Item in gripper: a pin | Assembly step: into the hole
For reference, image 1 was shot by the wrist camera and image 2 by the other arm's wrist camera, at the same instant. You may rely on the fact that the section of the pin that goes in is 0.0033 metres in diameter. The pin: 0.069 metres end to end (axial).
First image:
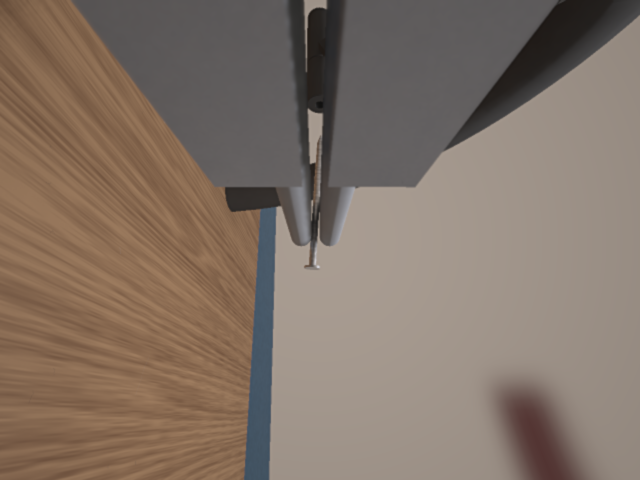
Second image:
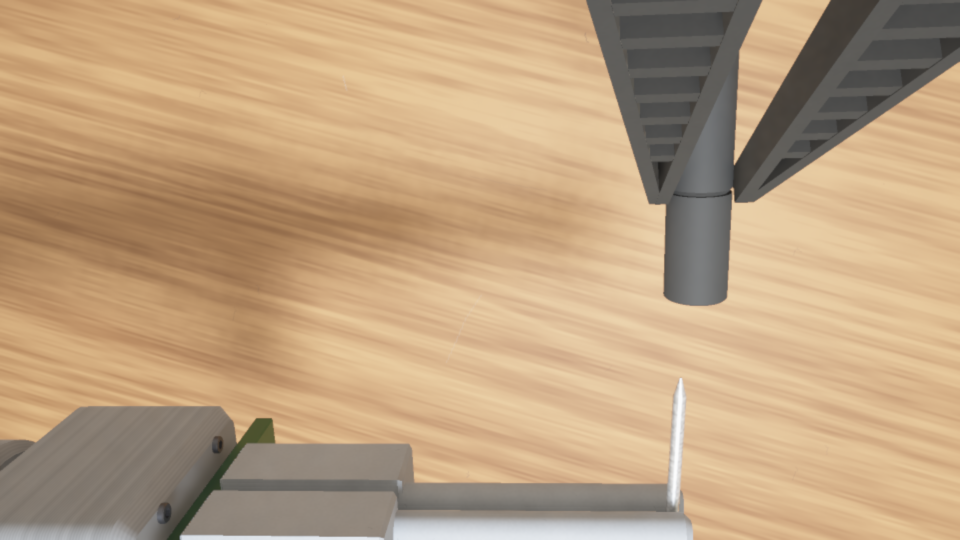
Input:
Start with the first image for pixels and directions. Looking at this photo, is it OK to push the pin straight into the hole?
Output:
No. Swing the pin's back end 3° right, pivoting on its tip. Move the pin 2.6 mm away from the camera. Then push it straight in.
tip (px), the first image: (320, 135)
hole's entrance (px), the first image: (320, 104)
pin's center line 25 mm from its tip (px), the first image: (317, 179)
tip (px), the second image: (680, 377)
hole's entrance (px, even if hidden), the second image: (694, 296)
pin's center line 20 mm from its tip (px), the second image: (676, 450)
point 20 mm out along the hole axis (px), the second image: (691, 376)
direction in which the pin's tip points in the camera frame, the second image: [-0.02, -0.94, -0.34]
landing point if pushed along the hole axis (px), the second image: (683, 297)
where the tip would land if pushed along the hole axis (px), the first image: (320, 101)
